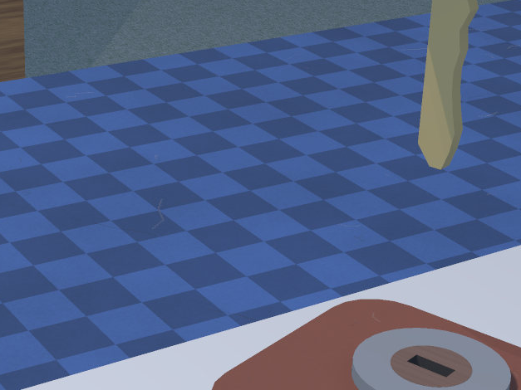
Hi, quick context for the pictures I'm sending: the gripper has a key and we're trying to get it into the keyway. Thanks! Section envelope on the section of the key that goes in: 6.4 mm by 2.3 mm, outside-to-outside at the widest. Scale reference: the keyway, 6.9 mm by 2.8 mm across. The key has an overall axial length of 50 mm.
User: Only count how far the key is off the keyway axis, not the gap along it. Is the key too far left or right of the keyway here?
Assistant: left
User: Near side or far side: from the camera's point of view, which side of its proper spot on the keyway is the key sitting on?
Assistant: Far side
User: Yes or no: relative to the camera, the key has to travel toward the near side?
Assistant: Yes
